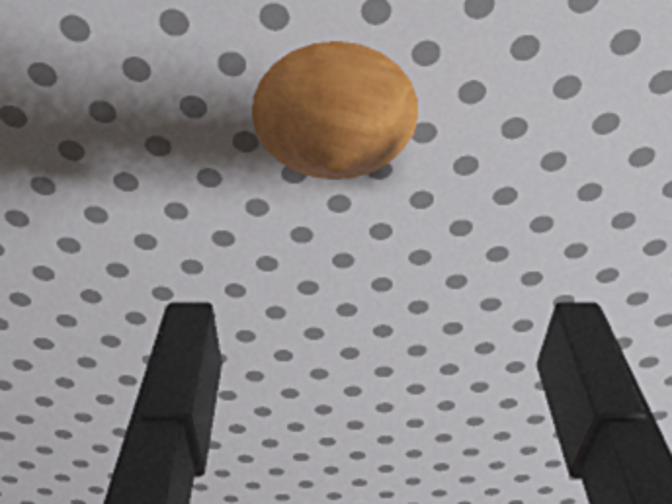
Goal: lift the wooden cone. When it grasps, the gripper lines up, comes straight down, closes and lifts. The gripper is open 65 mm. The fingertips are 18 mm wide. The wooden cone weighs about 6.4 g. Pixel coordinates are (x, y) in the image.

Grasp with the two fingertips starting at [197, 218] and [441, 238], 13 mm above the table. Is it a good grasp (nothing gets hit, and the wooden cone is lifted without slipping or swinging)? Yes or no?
No
